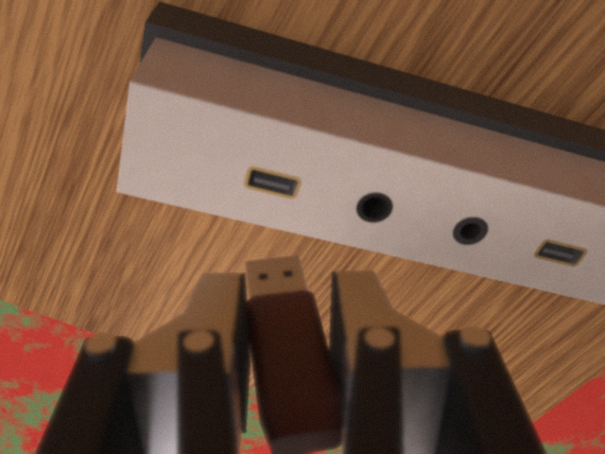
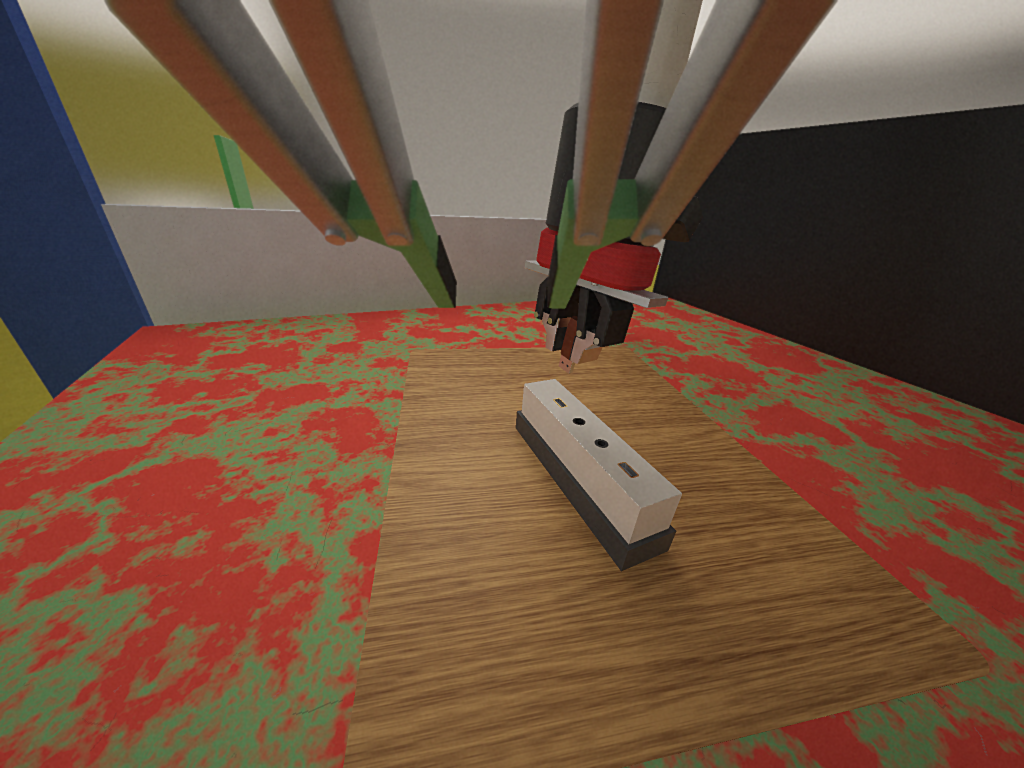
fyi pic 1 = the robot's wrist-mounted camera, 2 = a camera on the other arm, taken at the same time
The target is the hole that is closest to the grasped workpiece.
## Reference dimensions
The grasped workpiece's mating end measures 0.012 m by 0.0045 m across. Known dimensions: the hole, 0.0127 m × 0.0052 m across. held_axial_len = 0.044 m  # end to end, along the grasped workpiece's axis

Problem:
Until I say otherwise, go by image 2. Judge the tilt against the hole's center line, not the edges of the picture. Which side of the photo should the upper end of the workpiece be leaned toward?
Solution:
The left.
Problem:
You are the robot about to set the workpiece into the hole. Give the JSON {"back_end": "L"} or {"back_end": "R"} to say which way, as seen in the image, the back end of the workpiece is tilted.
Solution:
{"back_end": "R"}
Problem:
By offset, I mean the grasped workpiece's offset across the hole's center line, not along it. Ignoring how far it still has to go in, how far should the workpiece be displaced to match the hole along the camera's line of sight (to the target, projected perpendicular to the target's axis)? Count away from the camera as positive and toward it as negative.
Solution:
+2 mm
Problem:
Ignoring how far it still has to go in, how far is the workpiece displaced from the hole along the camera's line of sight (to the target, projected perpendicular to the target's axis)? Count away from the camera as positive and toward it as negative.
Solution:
-2 mm
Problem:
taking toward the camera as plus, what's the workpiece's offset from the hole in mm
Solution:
+2 mm
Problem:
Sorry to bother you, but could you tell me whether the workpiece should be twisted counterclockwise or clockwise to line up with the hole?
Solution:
Clockwise
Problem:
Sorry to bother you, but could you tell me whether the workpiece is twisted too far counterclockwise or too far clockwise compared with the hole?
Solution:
Counterclockwise
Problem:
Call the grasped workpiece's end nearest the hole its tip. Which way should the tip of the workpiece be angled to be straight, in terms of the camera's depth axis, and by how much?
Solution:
Toward the camera, 8°
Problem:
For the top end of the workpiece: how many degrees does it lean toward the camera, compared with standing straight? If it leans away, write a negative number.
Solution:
+8°
